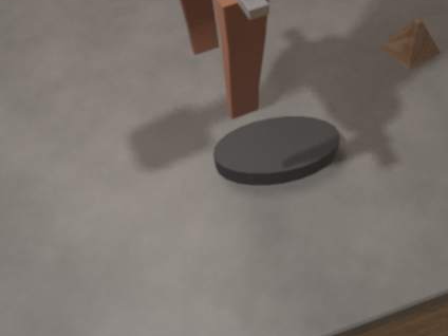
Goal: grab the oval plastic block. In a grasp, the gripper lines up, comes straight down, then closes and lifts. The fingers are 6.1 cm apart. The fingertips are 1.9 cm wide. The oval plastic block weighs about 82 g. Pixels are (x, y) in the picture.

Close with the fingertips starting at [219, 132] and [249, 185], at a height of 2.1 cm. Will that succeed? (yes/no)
no
